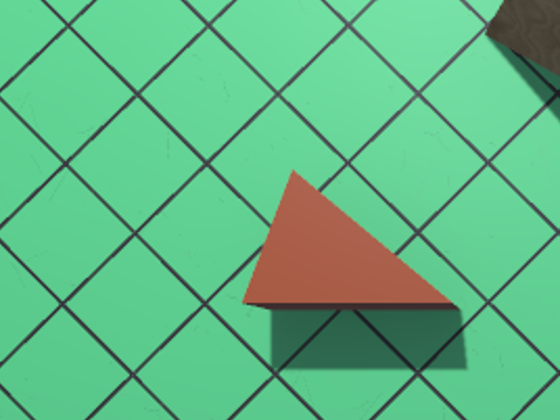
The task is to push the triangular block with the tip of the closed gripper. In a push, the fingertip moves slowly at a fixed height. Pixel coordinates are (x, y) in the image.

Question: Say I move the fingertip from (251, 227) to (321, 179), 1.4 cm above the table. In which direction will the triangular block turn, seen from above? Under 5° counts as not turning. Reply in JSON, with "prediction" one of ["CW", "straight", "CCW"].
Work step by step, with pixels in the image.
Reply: In the image, it goes mostly right.
The center of mass is at (340, 264).
The push's line passes above the center of mass.
Pushing right, above the center of mass, turns it clockwise.
Answer: {"prediction": "CW"}
